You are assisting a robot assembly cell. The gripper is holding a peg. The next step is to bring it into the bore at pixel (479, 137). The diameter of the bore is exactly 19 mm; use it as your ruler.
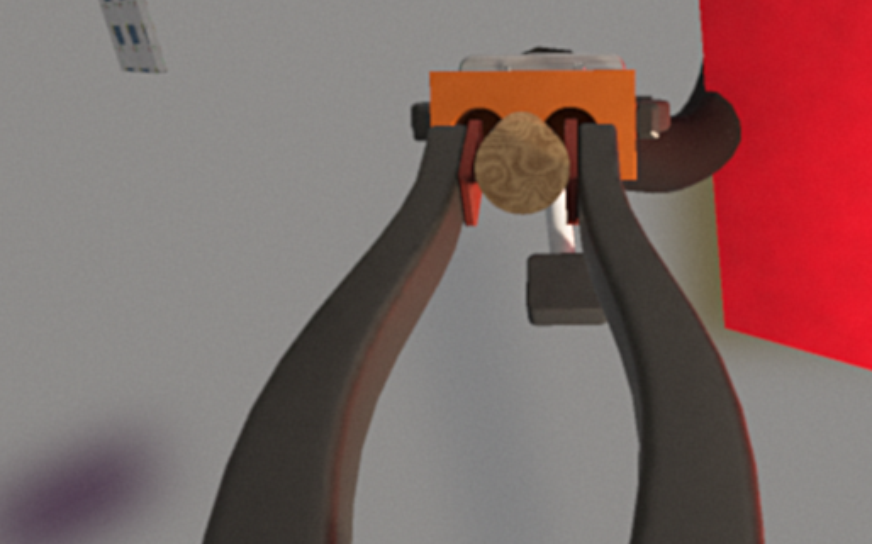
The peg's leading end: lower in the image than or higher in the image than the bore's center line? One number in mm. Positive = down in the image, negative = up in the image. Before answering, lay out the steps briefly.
Leading end at [521, 139], bore at [479, 137]
Gap along the axis ≈ 16.9 mm
Pushed straight in, it lands at [524, 135]
Its miss has a component of 2.1 px up in the image
Scale that way ≈ 3.2 px/mm
Offset = 2.1 / 3.2 = 0.7 mm
Answer: -0.7
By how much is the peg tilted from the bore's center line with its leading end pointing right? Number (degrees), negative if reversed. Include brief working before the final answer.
Leading end at [521, 139]
50 mm back along its center line: [522, 152]
If it were straight, that would be at [509, 154]
The difference has a component of 12.9 px right
At about 4.56 px/mm, that's 12.9 / 4.56 = 2.8 mm
Its rear end leans asin(2.8 / 50) = 3° that way, so its leading end points left
Answer: -3
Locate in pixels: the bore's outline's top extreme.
[478, 107]
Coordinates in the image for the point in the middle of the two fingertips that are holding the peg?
[524, 143]
